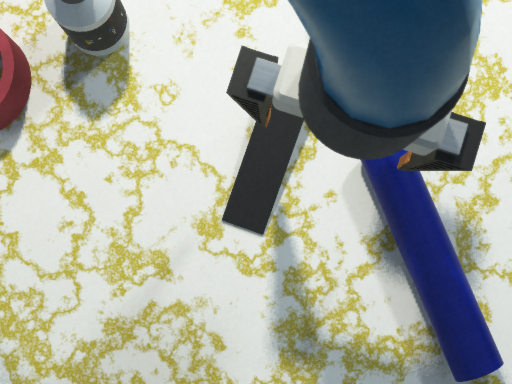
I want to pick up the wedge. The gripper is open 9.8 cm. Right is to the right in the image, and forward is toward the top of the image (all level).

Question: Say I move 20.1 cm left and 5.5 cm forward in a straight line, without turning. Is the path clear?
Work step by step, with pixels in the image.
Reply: Path of the gripper's tip: (333, 142) to (56, 67)
Height above the table: 8.6 cm to 8.6 cm
Nothing is in the way.
Answer: Yes
